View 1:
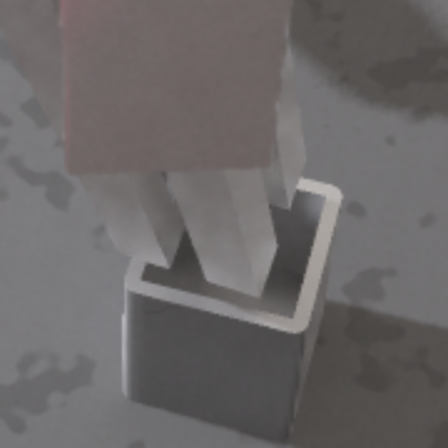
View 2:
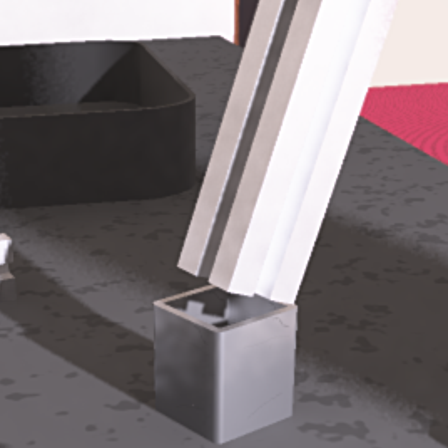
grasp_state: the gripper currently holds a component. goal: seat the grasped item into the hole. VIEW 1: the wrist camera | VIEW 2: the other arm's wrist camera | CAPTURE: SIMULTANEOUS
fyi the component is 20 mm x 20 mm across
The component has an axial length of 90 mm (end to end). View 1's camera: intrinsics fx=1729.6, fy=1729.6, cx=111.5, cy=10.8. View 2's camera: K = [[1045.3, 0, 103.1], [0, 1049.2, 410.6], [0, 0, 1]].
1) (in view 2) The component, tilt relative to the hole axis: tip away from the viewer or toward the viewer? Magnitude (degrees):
toward, 12.1°
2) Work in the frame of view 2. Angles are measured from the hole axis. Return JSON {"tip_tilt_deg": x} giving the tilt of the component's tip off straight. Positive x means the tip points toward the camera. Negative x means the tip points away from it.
{"tip_tilt_deg": 12.1}
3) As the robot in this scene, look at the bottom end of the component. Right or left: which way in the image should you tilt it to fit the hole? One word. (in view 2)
right
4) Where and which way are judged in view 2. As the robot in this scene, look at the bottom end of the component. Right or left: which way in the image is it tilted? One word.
left
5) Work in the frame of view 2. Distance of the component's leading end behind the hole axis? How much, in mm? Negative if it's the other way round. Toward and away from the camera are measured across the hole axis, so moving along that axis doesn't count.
-3
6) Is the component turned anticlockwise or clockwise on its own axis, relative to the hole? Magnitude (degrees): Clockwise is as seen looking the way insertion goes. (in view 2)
clockwise, 4.7°
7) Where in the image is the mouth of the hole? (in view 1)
(235, 237)
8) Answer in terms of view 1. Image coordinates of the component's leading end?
(212, 206)
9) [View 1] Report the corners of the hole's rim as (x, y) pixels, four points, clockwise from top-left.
(181, 161), (326, 196), (293, 319), (139, 280)
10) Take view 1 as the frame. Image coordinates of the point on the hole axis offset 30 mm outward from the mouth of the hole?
(247, 96)
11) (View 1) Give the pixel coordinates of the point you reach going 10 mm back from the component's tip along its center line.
(205, 183)
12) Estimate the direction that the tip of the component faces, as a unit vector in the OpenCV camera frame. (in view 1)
[0.15, 0.40, 0.91]
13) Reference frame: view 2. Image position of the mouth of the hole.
(224, 304)
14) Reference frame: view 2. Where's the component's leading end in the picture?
(234, 285)
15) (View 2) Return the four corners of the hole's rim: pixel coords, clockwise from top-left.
(162, 303), (228, 283), (288, 306), (219, 328)
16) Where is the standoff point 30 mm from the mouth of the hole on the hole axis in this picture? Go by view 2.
(226, 178)
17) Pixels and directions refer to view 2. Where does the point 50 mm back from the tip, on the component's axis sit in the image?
(306, 66)
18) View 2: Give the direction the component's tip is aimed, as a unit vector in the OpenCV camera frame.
[-0.28, 0.92, 0.28]
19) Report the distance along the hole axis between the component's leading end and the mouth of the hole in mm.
6 mm
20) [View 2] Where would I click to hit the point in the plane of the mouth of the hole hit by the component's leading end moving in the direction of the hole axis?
(234, 308)
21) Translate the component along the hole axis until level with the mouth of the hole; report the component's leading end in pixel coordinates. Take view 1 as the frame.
(210, 231)
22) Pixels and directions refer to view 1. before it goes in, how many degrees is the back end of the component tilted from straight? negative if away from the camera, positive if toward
+20.0°
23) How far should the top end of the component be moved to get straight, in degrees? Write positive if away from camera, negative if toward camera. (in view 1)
+20.0°
